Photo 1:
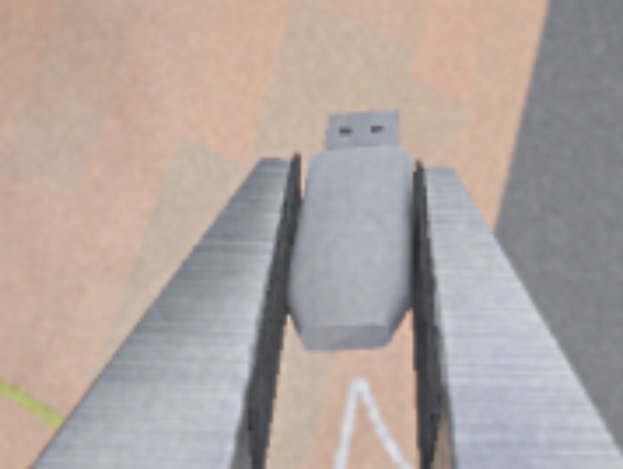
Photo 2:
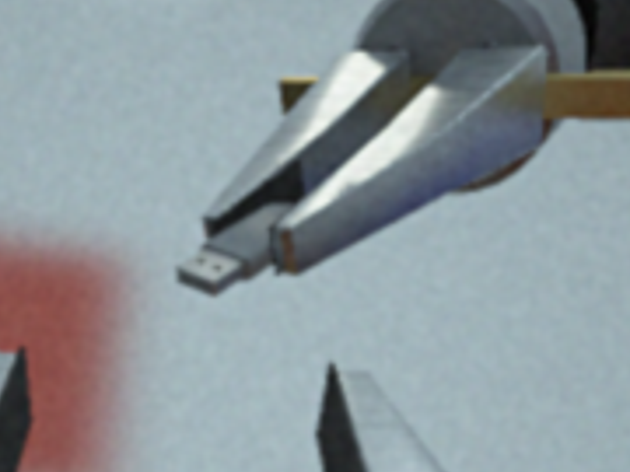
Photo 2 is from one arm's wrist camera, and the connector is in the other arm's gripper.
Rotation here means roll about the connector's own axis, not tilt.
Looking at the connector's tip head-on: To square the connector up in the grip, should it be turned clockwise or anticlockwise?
Anticlockwise
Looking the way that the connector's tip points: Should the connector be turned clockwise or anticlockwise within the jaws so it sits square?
Clockwise
